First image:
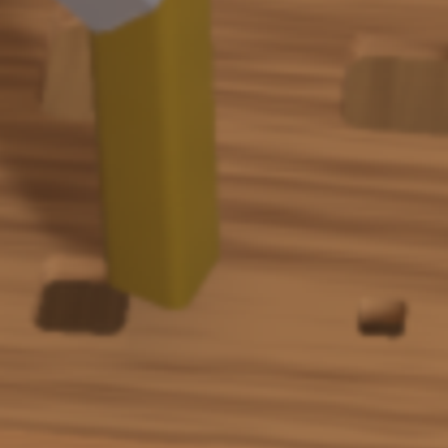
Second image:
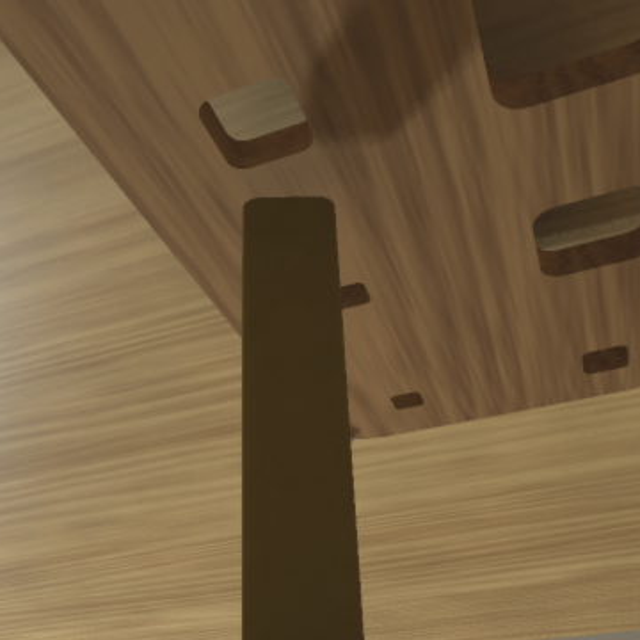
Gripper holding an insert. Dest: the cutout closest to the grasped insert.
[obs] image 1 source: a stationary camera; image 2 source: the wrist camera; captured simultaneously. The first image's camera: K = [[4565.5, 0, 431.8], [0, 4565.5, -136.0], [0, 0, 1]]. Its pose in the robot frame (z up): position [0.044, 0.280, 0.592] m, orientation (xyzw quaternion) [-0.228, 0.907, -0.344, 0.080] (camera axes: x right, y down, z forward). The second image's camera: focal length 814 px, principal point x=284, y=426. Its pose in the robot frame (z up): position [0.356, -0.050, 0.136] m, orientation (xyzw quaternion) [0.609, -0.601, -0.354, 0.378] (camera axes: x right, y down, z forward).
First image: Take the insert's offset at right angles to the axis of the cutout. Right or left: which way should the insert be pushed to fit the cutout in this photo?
It should be pushed to the left.
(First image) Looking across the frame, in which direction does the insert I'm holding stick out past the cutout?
To the right.
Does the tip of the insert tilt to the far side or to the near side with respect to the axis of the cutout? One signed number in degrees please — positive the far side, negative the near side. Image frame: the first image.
0
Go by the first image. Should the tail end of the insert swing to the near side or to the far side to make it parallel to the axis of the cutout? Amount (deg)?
0°
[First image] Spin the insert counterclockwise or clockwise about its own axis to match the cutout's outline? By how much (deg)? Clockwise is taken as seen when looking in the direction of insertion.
Counterclockwise, 21°
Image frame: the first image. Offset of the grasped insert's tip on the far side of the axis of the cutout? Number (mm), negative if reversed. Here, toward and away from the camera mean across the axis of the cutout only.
-2.4
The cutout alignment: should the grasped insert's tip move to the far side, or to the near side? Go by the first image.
Far side
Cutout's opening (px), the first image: x=82, y=295
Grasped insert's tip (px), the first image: x=163, y=264
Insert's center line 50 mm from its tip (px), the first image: x=151, y=48
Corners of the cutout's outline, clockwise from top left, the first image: x=42, y=253, x=135, y=260, x=123, y=337, x=28, y=330
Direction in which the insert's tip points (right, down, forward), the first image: [-0.01, 0.66, 0.75]
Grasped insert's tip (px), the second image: x=288, y=229
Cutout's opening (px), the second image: x=257, y=126
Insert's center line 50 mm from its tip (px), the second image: x=298, y=540
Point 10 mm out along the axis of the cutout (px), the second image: x=257, y=177
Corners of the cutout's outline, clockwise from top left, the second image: x=191, y=105, x=284, y=73, x=318, y=146, x=233, y=173
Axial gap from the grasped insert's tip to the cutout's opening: 9.3 mm
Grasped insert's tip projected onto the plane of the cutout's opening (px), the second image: x=287, y=183
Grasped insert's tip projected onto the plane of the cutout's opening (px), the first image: x=165, y=301
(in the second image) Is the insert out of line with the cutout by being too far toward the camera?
No
